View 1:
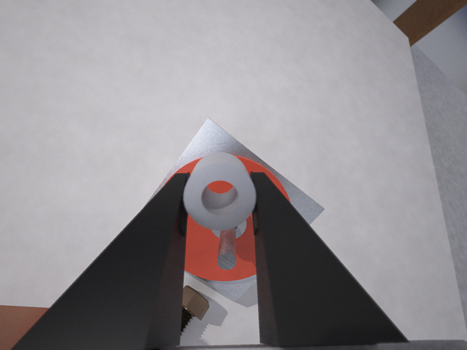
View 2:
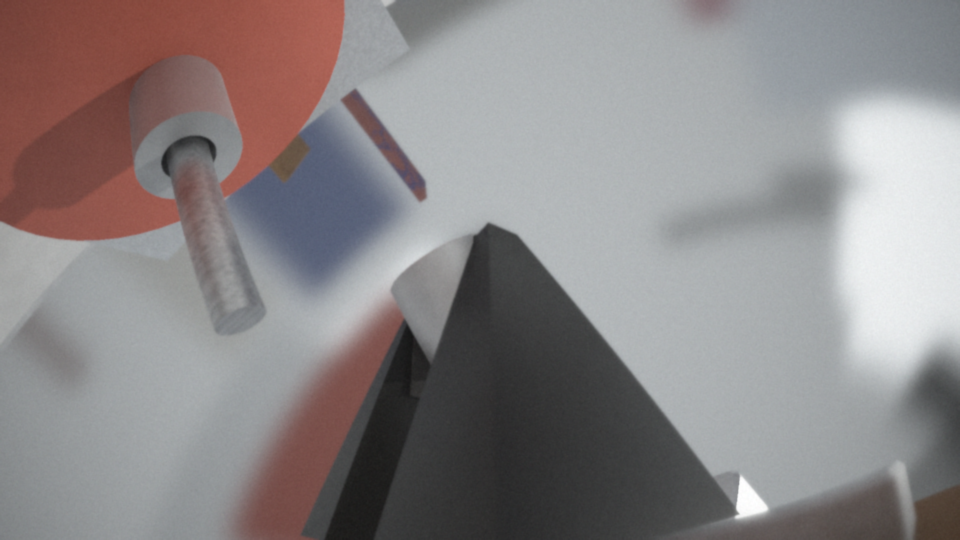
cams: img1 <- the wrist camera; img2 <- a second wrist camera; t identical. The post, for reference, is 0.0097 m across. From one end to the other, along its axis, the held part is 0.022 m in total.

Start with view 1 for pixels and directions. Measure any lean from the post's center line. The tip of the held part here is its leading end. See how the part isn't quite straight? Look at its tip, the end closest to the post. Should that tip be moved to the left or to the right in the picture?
Right

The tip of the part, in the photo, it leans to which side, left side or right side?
left

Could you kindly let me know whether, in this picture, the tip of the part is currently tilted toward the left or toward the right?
The tip is tilted toward the left.

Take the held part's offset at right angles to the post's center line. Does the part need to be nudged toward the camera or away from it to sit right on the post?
Away from it

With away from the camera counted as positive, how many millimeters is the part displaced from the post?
-43.2 mm

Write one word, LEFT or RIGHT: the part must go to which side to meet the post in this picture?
RIGHT
